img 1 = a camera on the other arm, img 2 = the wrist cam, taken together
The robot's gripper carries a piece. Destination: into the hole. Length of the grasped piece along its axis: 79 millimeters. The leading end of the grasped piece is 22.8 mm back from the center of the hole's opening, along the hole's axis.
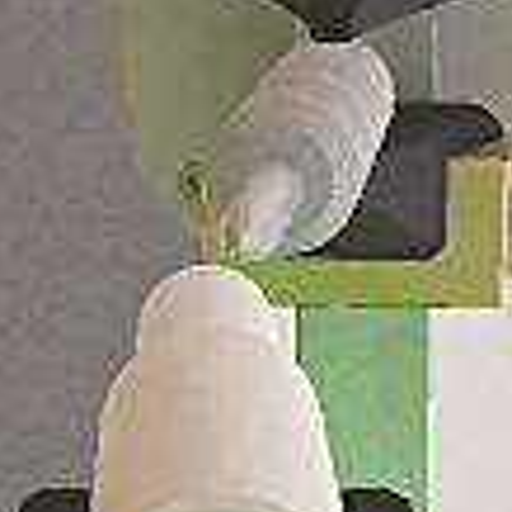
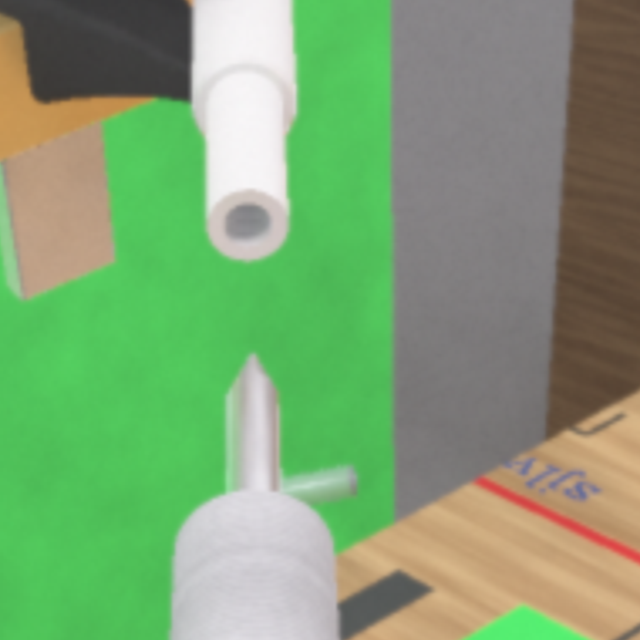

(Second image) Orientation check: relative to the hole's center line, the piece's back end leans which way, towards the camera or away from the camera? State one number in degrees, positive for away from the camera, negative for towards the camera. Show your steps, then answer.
Tip at (252, 357)
30 mm back along its center line: (254, 563)
If it were straight, that would be at (259, 605)
The difference has a component of 38.4 px towards the camera
At about 8.64 px/mm, that's 38.4 / 8.64 = 4.4 mm
Its back end leans asin(4.4 / 30) = 8° that way, so its tip points away from the camera
Final answer: -8
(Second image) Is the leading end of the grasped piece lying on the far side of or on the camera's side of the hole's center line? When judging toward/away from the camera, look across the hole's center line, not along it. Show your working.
The second image: tip at (252, 357), hole at (247, 225)
The first image: tip at (238, 249), hole at (206, 333)
Let g be the gap along the axis, d the offset away from the second image's camera, and s the offset to the right in the second image
s ≈ 0.1 mm
In the second image it looks 11.2 mm out along the axis: 0.58 g + 0.82 d = 11.2
In the first image it looks 2.5 mm across the axis (right is positive): -1.0 d + 0.05 s = 2.5
Solving: g = 22.8 mm, d = -2.5 mm
Final answer: camera's side
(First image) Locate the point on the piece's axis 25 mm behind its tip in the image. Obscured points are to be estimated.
(276, 186)
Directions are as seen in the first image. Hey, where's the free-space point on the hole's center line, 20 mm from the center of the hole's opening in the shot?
(202, 259)
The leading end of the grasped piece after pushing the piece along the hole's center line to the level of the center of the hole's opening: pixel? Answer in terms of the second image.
(248, 203)
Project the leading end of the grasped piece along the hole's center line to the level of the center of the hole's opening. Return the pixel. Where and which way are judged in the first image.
(248, 331)
